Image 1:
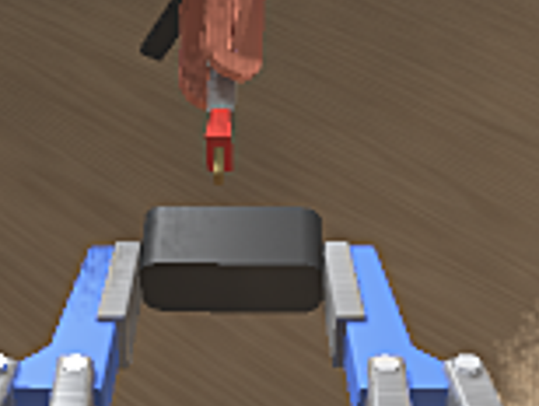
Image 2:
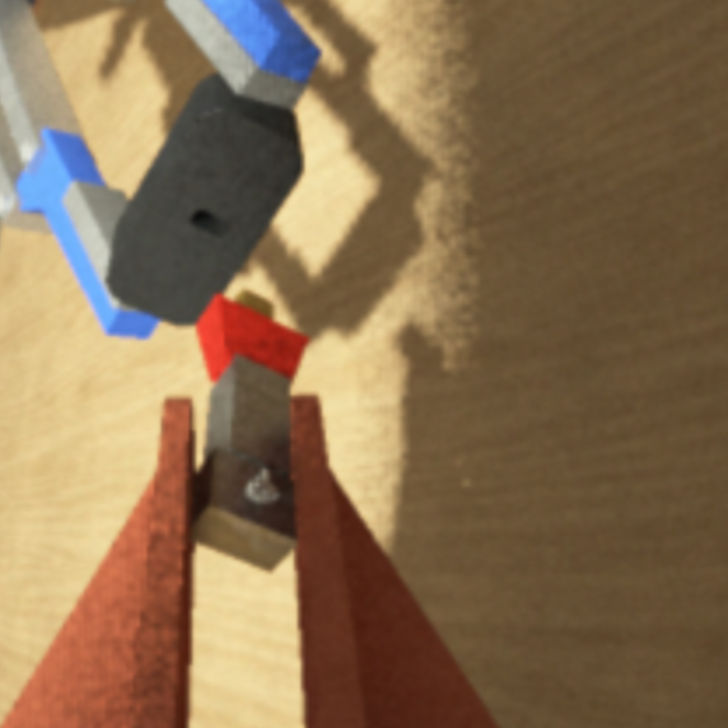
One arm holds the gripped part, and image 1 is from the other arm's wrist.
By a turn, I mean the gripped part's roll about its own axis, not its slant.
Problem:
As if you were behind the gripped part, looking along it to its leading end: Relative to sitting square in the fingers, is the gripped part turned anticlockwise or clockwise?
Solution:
clockwise

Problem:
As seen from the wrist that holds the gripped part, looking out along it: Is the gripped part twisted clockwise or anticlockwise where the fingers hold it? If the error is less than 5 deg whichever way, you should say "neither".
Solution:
clockwise

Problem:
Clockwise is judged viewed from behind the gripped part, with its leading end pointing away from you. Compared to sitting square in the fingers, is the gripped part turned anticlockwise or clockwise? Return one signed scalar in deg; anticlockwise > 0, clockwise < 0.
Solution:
-31

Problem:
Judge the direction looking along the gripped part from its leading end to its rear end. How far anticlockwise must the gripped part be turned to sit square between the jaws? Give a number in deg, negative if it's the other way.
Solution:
-31
